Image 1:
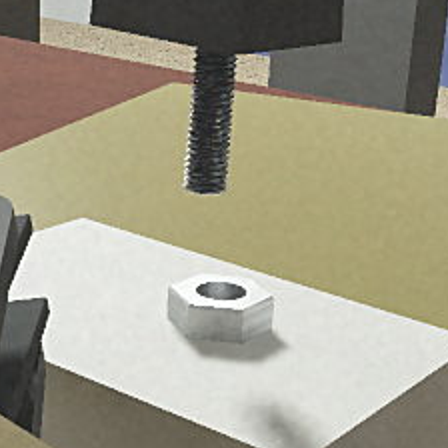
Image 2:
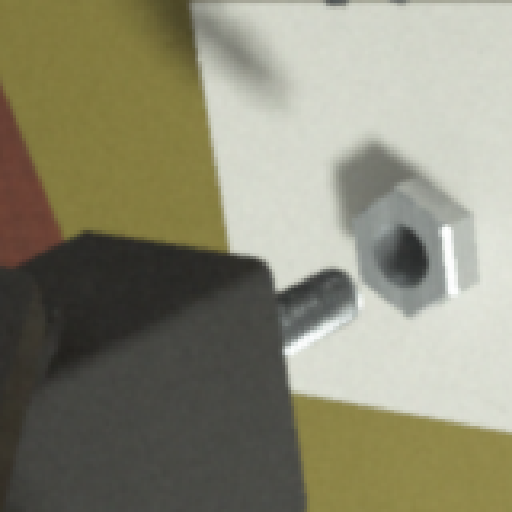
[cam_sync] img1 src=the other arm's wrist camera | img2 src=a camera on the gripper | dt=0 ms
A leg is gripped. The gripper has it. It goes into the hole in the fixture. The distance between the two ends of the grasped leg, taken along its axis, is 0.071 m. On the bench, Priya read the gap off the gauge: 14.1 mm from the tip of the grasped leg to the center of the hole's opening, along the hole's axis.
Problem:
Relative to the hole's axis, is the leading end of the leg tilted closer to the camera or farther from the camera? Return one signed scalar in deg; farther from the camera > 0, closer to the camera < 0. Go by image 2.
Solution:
-1
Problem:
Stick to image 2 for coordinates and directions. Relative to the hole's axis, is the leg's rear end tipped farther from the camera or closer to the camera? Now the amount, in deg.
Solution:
1° farther
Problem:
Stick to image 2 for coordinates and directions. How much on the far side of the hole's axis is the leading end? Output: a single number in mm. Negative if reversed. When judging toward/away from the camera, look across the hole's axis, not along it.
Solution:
-3.3
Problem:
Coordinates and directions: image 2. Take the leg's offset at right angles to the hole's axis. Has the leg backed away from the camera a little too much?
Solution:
No
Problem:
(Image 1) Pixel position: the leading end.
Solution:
(204, 189)
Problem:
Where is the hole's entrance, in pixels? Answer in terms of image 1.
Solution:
(221, 290)
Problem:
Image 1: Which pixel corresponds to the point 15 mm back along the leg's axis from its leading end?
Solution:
(213, 80)
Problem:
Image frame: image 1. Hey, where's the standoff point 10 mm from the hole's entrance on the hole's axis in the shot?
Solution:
(226, 222)
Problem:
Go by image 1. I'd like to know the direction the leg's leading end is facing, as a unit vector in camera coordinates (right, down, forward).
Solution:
[-0.09, 0.95, 0.31]
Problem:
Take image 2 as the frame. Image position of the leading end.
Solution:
(340, 294)
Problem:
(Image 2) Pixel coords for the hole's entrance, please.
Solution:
(400, 255)
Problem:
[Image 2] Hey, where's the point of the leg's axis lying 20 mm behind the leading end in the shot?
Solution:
(200, 366)
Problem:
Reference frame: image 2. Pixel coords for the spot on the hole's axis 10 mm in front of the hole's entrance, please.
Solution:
(341, 285)
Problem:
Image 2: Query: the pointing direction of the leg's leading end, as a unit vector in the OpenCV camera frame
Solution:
[0.62, -0.38, 0.69]
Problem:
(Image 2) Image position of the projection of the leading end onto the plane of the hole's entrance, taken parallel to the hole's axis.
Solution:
(424, 250)
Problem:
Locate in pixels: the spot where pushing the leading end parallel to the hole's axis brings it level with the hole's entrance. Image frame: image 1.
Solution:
(198, 286)
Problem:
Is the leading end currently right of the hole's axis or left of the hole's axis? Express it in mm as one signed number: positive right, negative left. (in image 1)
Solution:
-3.2
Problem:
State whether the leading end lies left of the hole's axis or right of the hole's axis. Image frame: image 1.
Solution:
Left
